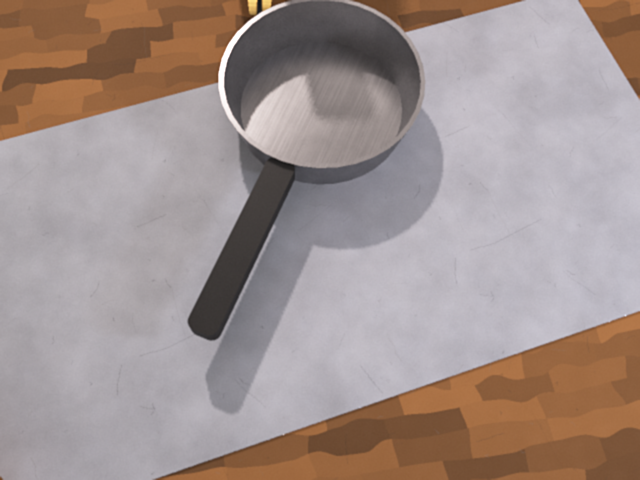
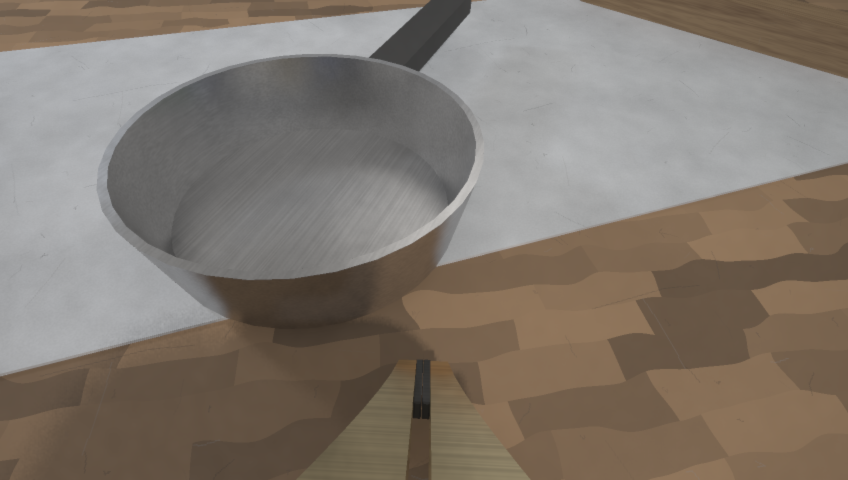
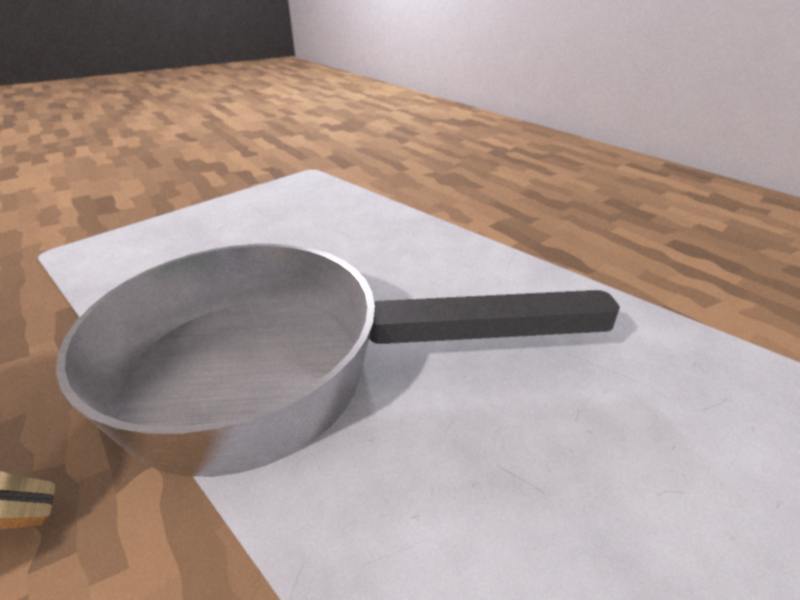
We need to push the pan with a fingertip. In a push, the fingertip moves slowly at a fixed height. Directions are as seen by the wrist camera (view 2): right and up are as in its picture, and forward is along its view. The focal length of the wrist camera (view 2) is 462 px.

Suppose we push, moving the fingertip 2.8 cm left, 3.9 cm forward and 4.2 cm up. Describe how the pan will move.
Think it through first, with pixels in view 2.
The push goes from (423, 366) to (359, 247).
In view 2, it goes mostly up.
The center of mass is at (322, 175). Projected to the push's height, it's at (324, 184).
The push's line passes through the center of mass.
Pushing up, through the center of mass, slides it with almost no turn.
Answer: It slides along with almost no turn.

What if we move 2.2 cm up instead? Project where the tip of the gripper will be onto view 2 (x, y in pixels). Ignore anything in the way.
(423, 303)

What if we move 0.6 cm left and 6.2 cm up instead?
(407, 193)
